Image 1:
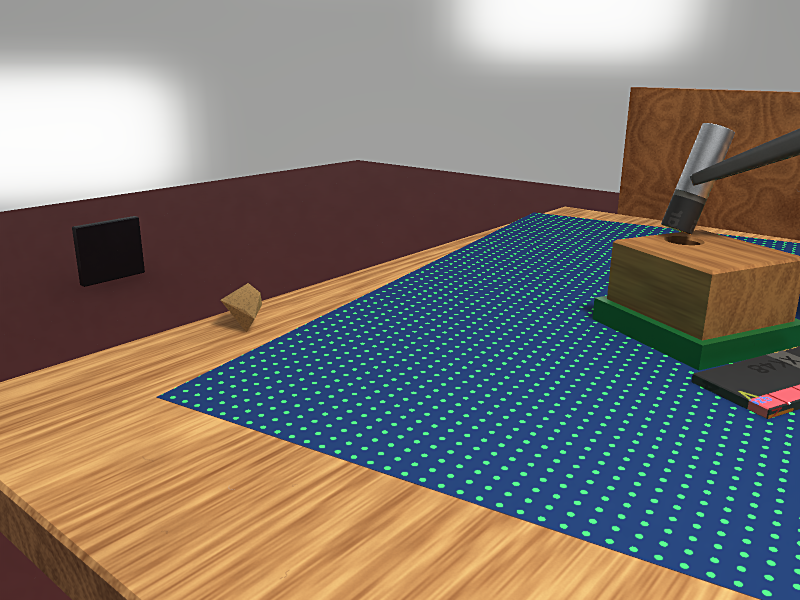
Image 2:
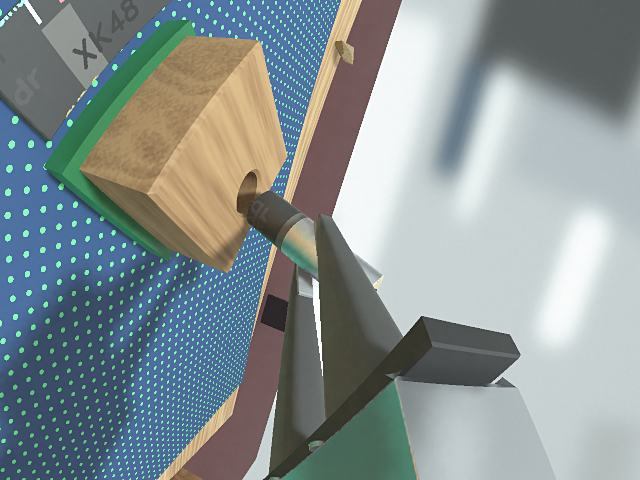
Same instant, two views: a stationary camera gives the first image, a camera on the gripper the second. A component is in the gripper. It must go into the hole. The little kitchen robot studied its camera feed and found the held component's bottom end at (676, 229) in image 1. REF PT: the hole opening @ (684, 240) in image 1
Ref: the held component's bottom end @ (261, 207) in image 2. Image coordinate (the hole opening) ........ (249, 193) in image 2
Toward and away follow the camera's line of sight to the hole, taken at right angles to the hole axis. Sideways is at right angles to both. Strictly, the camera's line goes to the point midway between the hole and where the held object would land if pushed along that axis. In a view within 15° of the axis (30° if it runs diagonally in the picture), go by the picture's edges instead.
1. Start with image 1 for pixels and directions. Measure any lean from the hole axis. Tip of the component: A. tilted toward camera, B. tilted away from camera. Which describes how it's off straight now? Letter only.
A
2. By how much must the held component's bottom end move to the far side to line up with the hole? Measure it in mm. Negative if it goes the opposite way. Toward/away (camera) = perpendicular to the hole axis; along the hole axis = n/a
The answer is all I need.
-7.3
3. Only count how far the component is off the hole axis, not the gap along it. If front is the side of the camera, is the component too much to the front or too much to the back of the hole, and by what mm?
Too much to the back, 7.3 mm.
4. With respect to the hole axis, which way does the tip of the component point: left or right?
left
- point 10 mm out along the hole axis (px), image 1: (686, 225)
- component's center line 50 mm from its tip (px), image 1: (706, 157)
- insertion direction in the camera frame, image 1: [-0.01, 0.95, 0.32]
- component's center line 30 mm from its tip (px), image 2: (304, 241)
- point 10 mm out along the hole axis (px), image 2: (267, 199)
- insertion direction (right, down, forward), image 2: [-0.94, -0.32, 0.16]
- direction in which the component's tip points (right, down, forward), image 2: [-0.76, -0.59, 0.28]
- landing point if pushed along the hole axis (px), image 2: (252, 204)
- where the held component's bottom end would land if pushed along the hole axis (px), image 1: (675, 237)
